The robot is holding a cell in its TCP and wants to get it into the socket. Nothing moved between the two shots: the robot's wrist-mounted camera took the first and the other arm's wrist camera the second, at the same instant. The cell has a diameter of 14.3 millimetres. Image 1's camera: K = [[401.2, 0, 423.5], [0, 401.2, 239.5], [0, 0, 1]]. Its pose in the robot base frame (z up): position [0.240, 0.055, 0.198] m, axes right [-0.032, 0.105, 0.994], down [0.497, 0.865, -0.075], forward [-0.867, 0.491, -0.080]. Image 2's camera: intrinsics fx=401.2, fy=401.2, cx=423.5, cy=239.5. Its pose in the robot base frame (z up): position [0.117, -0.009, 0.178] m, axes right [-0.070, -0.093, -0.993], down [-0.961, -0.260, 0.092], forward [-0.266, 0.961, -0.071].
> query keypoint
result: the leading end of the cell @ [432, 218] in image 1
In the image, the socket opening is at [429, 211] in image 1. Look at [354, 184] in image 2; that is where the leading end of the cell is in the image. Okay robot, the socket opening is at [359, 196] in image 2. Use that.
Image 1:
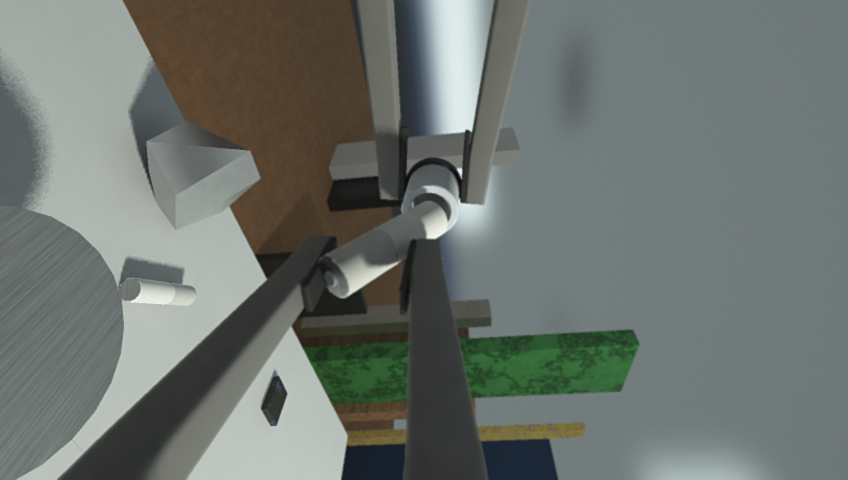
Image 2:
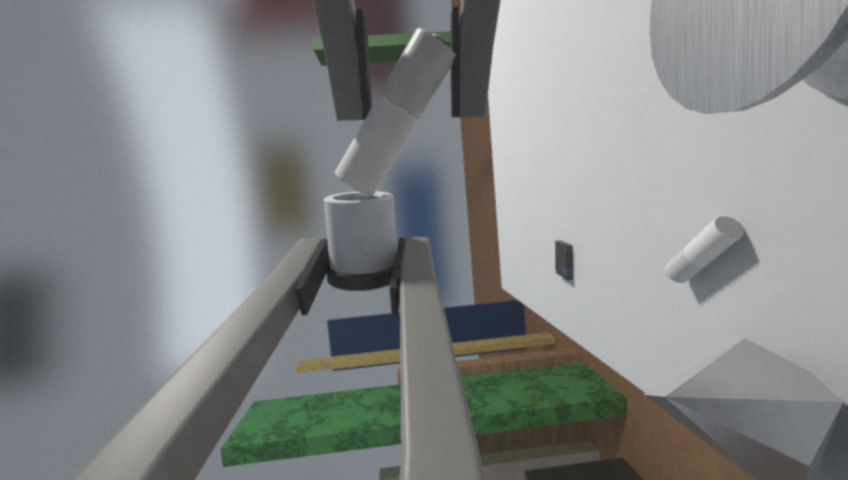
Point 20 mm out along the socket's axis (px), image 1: [425, 236]
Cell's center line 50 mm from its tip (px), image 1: [332, 277]
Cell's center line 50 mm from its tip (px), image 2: [437, 42]
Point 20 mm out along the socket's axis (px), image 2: [354, 132]
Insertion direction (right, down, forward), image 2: [0.02, 0.96, 0.26]
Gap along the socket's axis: 3.9 mm
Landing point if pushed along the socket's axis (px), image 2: [355, 196]
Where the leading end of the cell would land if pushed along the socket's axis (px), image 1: [433, 213]
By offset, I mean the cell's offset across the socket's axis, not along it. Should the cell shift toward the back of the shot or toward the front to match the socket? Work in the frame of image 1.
Toward the front
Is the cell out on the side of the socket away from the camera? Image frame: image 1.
Yes
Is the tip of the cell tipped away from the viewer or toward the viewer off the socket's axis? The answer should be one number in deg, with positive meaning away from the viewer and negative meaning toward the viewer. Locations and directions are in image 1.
-4.6
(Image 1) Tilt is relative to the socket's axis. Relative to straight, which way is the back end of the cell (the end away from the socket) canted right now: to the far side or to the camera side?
Far side
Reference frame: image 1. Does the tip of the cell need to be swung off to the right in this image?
No.
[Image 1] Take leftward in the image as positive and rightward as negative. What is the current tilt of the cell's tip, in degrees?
-33.5°
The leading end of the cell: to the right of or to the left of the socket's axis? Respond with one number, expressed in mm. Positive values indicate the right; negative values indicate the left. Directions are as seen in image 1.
1.6
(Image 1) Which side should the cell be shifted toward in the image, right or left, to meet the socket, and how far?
Left, 1.6 mm
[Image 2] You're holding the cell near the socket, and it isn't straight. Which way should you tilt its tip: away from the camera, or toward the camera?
toward
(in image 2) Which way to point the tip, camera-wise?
Toward the camera.
